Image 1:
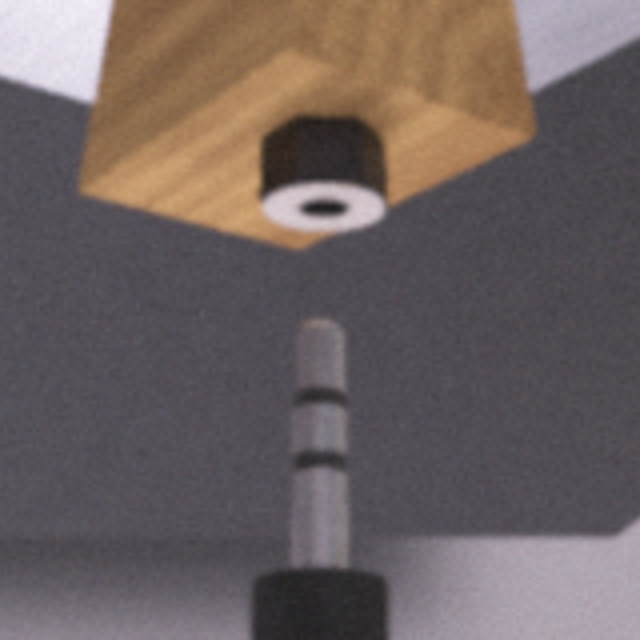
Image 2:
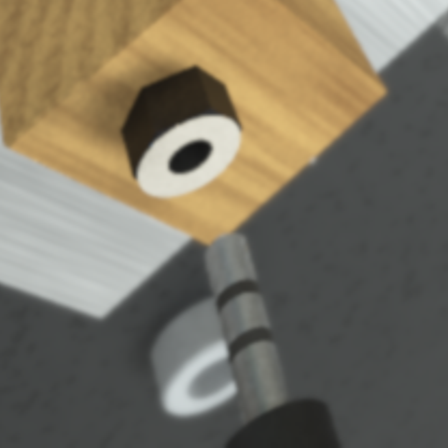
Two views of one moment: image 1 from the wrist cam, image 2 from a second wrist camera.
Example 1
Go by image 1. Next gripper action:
Swing the grasped piece's rear end 4° farther from the camera, pivoting on its tip. Shift the grasped piece 0.7 mm closer to the camera. Then slide it straight in.

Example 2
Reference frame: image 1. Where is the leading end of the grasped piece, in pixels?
(320, 326)

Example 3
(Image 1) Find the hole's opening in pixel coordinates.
(324, 207)

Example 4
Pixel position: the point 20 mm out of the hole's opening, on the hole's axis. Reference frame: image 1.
(325, 544)

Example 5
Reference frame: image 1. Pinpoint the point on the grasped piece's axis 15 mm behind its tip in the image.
(320, 605)

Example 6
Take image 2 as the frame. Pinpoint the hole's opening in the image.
(190, 156)

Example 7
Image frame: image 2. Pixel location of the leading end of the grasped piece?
(223, 242)

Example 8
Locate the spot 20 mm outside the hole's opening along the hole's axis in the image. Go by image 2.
(271, 406)

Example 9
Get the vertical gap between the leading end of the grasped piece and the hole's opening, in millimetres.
7.9 mm

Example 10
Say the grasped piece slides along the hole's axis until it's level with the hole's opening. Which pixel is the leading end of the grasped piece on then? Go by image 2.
(196, 158)

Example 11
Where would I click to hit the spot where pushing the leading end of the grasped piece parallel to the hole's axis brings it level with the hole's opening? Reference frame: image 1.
(320, 211)
